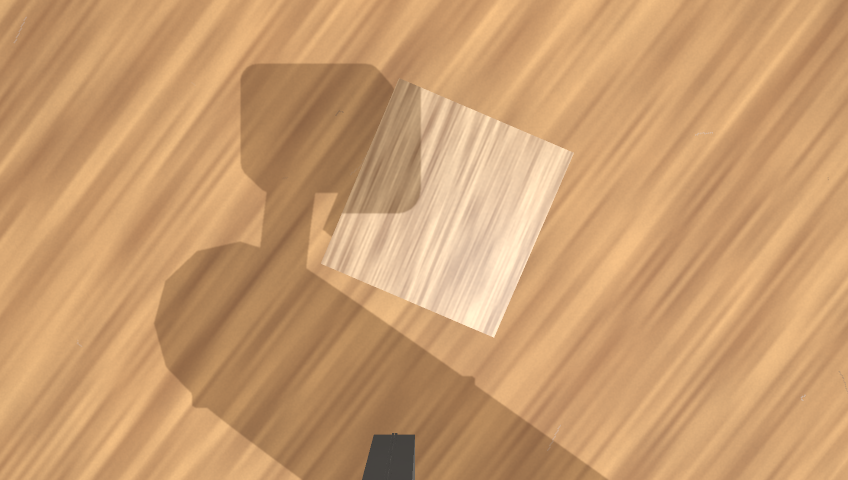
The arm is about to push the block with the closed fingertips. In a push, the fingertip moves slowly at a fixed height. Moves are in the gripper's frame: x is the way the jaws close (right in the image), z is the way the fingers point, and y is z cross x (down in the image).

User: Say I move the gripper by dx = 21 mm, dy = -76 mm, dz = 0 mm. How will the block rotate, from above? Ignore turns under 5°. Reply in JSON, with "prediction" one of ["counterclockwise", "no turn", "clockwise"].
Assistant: {"prediction": "counterclockwise"}

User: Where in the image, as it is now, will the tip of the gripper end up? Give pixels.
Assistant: (464, 205)

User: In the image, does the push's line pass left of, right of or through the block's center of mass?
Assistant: Right of it
